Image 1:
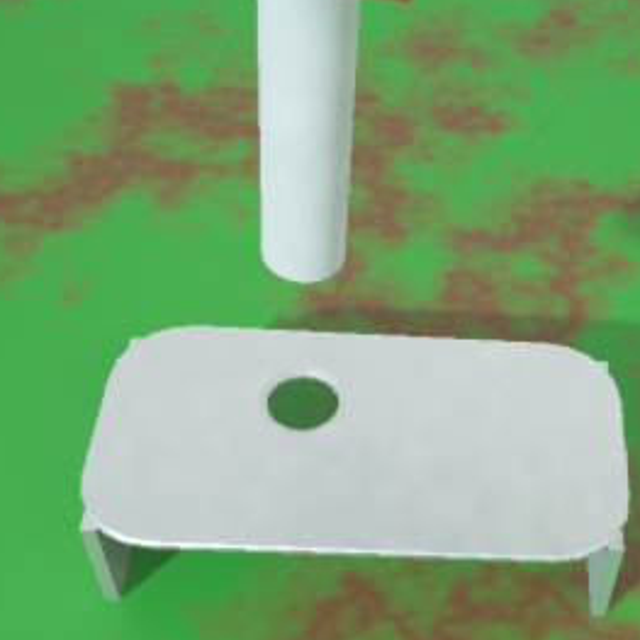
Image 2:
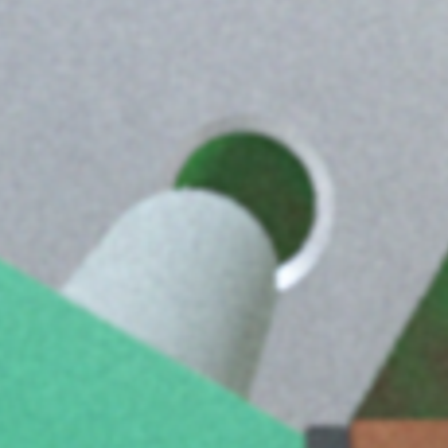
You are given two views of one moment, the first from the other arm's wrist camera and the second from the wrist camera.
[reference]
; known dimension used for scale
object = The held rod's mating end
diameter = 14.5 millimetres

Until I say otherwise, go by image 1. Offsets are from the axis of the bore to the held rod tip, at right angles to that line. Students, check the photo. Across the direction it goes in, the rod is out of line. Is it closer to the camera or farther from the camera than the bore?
Closer
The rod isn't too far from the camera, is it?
No, it isn't.
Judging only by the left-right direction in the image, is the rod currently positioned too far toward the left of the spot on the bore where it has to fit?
No
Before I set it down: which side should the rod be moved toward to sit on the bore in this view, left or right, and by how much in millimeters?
Left, 2.5 millimeters
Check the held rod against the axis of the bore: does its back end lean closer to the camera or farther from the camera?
closer
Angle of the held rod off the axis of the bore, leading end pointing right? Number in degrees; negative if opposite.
-4
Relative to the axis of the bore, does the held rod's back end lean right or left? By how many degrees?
right, 4°
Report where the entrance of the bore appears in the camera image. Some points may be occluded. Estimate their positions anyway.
x=302, y=399
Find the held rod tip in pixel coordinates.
x=303, y=253
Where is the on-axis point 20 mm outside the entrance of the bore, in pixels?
x=296, y=332
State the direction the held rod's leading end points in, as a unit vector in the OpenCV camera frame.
[-0.16, 0.60, 0.79]
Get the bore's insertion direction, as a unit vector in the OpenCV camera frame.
[-0.08, 0.62, 0.78]
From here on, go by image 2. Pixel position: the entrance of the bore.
x=244, y=206
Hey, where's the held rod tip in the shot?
x=188, y=281
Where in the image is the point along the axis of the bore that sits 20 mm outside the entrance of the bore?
x=238, y=230
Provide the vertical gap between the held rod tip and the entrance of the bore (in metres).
0.0429 m
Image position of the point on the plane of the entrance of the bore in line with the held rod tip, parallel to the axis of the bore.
x=210, y=220
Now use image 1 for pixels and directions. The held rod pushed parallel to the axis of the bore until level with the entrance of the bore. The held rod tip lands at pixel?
x=315, y=408
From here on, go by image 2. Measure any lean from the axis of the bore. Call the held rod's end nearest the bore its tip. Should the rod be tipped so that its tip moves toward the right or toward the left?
Its tip should move toward the left.
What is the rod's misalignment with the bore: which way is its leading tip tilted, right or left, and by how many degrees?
Right, 3 degrees
